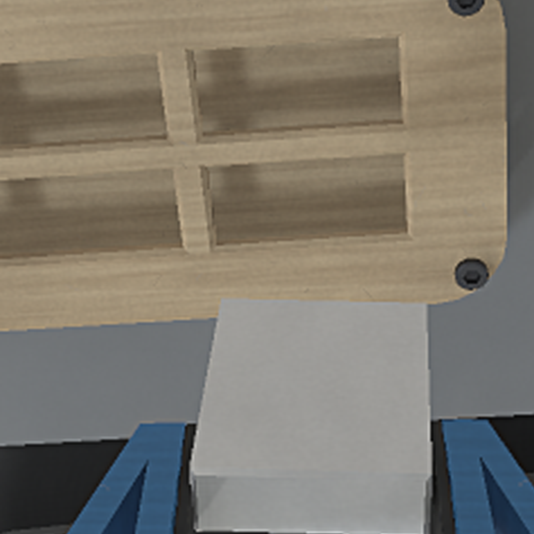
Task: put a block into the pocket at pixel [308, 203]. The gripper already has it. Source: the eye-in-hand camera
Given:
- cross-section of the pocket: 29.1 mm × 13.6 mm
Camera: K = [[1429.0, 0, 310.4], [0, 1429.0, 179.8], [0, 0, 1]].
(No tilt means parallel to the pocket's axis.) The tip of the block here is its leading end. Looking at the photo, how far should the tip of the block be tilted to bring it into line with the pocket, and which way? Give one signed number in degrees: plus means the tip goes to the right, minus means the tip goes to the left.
-3°
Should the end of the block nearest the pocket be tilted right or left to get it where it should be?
left
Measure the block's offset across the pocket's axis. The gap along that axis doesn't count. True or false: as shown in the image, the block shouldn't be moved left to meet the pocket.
False
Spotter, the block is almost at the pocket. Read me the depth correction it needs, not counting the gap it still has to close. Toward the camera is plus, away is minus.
-9.3 mm
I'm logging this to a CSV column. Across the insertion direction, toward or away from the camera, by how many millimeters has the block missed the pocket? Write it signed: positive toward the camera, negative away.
9.3
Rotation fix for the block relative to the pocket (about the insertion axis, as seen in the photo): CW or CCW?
CCW
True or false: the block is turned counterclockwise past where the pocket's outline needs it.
False
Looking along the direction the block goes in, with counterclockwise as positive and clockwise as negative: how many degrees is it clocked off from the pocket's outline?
-4°
